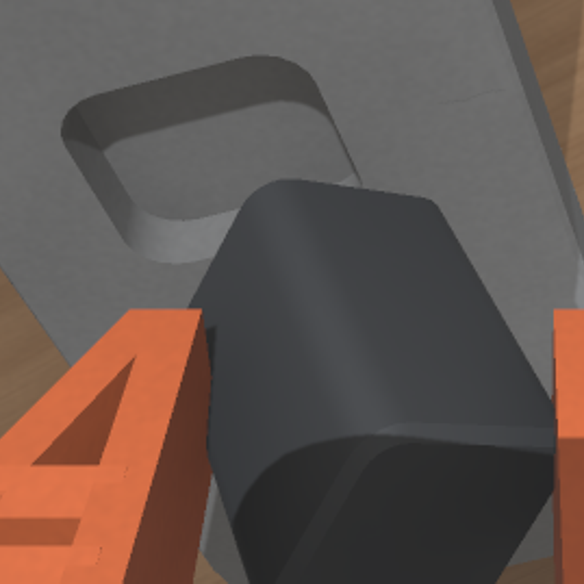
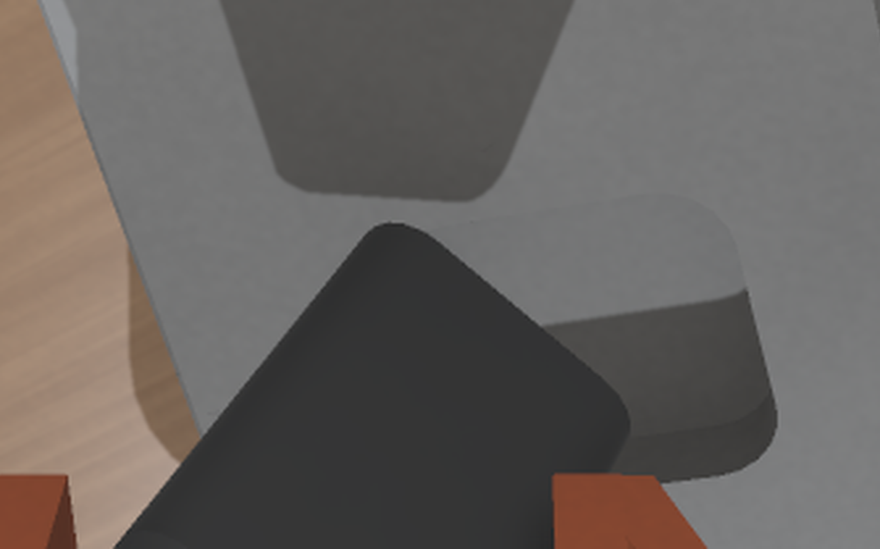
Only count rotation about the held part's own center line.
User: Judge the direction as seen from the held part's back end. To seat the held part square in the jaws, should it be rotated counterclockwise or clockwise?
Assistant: Counterclockwise
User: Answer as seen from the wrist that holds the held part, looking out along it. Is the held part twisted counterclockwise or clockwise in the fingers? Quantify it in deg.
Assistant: Clockwise, 30.9°
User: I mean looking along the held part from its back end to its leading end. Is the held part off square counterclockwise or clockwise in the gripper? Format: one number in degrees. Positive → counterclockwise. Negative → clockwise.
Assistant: -30.9
